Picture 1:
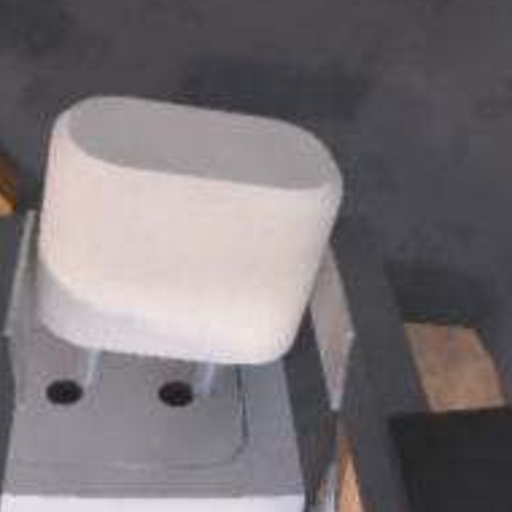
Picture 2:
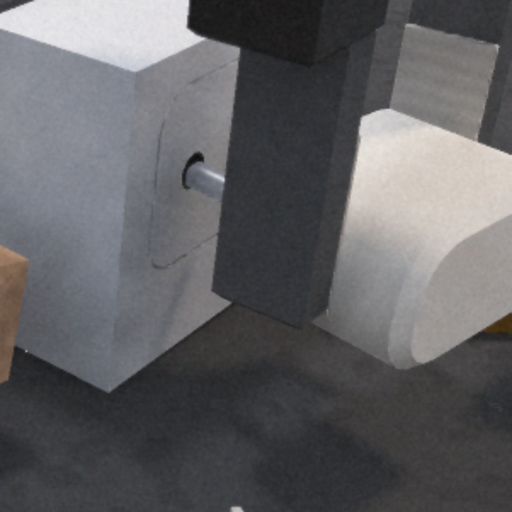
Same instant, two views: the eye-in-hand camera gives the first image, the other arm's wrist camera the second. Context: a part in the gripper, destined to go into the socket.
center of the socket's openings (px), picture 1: [120, 393]
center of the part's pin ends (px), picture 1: [147, 385]
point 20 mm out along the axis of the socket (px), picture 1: [118, 304]
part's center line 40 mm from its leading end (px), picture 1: [192, 184]
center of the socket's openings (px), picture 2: [224, 152]
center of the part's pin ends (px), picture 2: [232, 157]
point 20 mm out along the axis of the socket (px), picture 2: [332, 189]
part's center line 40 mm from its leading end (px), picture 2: [447, 255]
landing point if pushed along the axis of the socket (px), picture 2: [211, 149]
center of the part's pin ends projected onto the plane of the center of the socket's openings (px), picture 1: [147, 402]

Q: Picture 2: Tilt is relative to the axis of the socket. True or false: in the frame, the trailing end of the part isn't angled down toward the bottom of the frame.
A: False

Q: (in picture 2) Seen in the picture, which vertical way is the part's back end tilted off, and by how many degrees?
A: Down, 4.2°

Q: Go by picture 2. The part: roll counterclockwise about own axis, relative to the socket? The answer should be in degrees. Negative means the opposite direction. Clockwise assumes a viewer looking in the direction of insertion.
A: 0.0

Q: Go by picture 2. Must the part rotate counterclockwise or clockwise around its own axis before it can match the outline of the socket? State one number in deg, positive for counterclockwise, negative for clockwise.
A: 0.0

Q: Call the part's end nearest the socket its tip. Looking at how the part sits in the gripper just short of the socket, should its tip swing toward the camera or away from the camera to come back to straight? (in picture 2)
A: Its tip should swing 7.8° toward the camera.

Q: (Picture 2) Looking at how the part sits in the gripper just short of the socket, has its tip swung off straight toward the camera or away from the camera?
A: Its tip has swung 7.8° away from the camera.

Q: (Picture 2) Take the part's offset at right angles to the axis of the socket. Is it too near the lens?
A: Yes

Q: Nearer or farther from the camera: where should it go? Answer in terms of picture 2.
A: farther

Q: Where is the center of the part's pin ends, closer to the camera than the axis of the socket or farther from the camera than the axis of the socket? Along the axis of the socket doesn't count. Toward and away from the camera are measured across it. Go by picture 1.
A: closer

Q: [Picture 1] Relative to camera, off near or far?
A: Near

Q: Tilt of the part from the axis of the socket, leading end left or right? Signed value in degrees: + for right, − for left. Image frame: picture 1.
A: -8.9
